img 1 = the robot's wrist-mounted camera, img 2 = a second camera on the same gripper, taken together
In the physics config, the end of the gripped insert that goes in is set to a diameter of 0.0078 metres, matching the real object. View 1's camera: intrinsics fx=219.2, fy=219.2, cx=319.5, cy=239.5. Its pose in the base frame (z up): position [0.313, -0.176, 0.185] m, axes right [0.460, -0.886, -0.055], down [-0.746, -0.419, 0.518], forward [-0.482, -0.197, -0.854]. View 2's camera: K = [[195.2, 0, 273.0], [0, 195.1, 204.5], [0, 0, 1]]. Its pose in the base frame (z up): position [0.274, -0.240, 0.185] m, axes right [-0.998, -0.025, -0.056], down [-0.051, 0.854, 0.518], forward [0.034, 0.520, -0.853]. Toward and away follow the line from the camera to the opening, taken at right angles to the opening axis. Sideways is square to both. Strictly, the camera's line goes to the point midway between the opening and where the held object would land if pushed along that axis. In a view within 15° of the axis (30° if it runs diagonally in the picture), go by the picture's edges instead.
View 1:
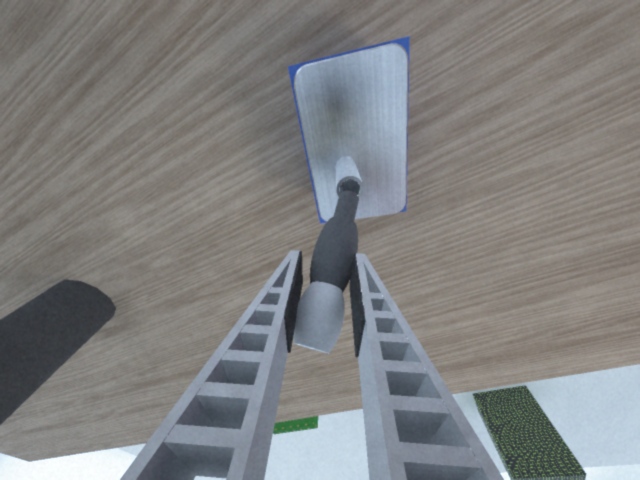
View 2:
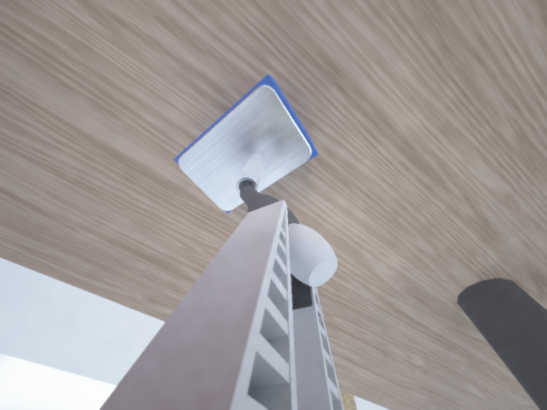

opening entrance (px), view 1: x=349, y=189
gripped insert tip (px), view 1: x=349, y=197
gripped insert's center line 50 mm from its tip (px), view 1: x=315, y=332
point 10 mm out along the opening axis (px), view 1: x=351, y=198
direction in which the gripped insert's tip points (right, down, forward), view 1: [0.25, -0.85, 0.47]
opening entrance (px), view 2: x=246, y=187
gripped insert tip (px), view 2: x=247, y=193
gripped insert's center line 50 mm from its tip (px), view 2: x=313, y=262
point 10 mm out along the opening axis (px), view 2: x=242, y=197
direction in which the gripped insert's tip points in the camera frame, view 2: [-0.47, -0.43, 0.77]
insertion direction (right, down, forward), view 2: [0.06, -0.52, 0.85]
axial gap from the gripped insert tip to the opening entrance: 6 mm
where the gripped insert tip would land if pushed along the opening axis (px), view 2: x=249, y=187
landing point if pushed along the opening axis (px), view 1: x=348, y=192

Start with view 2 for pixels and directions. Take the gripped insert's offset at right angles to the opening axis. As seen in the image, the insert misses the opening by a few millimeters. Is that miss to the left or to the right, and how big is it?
To the right, 1 mm

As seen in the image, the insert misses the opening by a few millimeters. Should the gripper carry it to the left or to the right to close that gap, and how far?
To the left, 1 mm

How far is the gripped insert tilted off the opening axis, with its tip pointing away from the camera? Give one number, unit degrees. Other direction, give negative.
15

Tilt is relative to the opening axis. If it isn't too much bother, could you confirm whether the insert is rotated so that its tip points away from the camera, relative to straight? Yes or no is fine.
Yes

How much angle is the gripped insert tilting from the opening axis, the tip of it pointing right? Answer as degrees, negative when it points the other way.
-28

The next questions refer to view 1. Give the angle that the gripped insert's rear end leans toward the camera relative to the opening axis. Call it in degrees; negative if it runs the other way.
-26

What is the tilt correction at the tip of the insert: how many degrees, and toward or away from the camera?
26° away from the camera
